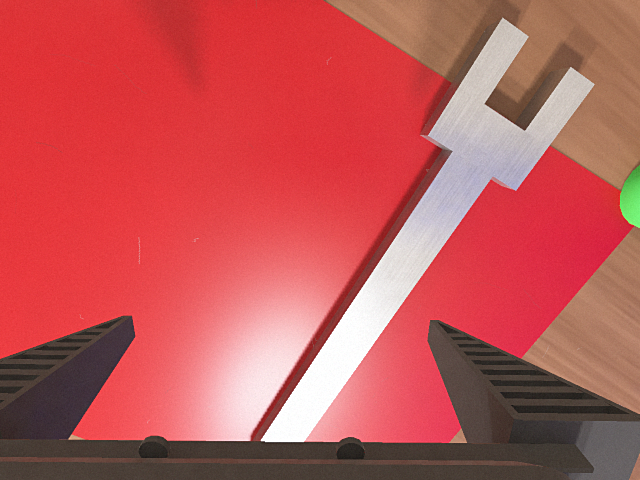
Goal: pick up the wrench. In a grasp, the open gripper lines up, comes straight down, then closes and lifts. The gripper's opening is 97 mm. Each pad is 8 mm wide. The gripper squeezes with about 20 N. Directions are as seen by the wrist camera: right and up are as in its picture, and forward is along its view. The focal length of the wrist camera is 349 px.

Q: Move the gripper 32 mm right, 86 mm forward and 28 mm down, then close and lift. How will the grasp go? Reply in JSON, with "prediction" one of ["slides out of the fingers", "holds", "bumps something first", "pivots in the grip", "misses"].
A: {"prediction": "misses"}

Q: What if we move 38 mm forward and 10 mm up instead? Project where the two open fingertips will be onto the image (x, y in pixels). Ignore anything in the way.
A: [180, 282] and [401, 285]

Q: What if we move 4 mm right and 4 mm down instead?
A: [146, 337] and [441, 341]
